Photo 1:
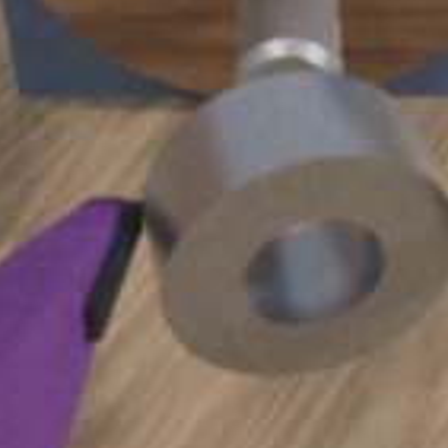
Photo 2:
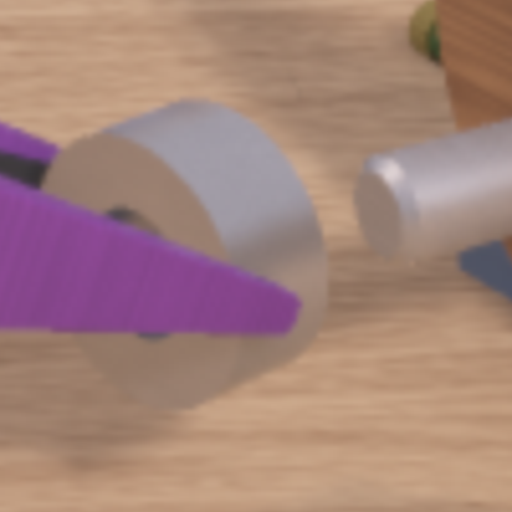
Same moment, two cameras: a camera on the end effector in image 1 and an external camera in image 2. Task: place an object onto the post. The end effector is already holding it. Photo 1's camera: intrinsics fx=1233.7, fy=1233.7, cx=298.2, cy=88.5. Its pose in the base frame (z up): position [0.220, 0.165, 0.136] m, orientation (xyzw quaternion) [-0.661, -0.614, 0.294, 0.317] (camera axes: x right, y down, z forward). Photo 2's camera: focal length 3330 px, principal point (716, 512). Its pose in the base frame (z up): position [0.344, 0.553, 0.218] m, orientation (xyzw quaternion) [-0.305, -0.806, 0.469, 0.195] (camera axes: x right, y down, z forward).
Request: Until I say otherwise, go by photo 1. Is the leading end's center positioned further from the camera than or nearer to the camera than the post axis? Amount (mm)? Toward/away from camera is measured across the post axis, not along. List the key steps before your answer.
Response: Photo 1: leading end at (284, 185), post at (288, 88)
Photo 2: leading end at (227, 236), post at (378, 214)
Let g be the gap along the axis, d the offset away from photo 1's camera, and s the offset to the right in photo 1
s ≈ -0.5 mm
In photo 1 it looks 14.2 mm out along the axis: 0.63 g + 0.78 d = 14.2
In photo 2 it looks -2.8 mm across the axis (down is positive): 0.88 d + 0.48 s = -2.8
Solving: g = 26.1 mm, d = -2.9 mm
Answer: 2.9 mm nearer
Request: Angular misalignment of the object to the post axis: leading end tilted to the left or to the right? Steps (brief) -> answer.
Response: Leading end at (284, 185)
10 mm back along its center line: (300, 232)
If it were straight, that would be at (283, 233)
The difference has a component of 16.8 px to the right
At about 7.07 px/mm, that's 16.8 / 7.07 = 2.4 mm
Its tail end leans asin(2.4 / 10) = 14° that way, so its leading end points to the left
Answer: left
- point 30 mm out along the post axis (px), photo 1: (287, 217)
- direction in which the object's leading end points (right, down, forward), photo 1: [-0.24, -0.61, 0.76]
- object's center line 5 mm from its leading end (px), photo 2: (202, 246)
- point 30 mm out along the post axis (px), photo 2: (208, 260)
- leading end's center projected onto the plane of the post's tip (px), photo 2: (376, 195)
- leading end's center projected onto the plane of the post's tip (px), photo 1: (285, 75)
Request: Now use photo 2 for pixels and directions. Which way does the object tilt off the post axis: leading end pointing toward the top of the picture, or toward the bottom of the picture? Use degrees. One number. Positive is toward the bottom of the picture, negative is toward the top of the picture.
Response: -6
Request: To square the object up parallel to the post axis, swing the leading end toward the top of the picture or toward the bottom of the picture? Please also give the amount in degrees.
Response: 6° down
